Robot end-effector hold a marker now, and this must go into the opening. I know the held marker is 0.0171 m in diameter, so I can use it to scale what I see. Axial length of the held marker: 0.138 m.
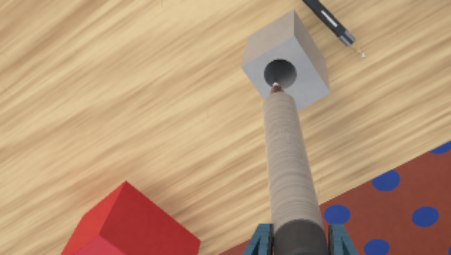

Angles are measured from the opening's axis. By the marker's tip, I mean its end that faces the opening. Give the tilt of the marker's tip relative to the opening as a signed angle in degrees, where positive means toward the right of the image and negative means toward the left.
-5°
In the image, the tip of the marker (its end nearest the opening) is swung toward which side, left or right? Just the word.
left
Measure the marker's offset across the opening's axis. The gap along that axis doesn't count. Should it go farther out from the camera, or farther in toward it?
Farther in toward the camera, 5.1 mm.
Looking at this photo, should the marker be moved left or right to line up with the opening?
It should be moved right.
